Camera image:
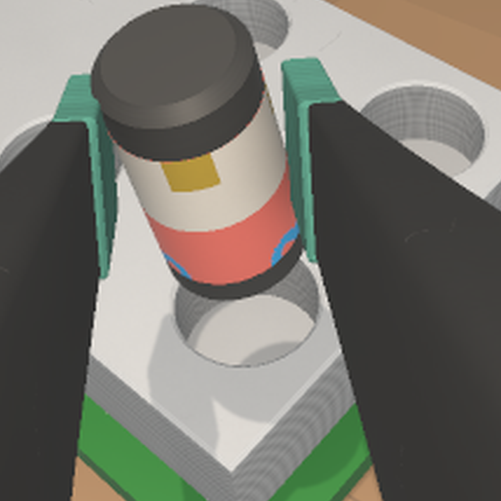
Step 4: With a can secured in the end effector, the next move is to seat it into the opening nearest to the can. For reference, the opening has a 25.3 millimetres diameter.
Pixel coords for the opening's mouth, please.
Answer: (246, 298)

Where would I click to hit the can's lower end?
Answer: (238, 244)

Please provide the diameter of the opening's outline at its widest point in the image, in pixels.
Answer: 146

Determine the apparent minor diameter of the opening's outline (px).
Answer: 122

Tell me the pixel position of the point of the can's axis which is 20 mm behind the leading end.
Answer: (208, 163)

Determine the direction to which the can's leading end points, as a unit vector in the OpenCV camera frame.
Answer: [0.22, 0.72, 0.66]

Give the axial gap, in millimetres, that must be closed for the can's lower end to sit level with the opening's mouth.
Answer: 25.6 mm

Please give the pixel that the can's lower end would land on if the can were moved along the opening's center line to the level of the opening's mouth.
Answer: (251, 339)

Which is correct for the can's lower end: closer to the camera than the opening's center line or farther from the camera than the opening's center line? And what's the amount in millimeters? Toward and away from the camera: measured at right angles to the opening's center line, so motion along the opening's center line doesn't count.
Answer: 8.2 mm closer

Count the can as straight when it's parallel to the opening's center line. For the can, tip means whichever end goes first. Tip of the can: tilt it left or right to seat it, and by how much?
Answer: Left by 8°

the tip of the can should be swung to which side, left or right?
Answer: left
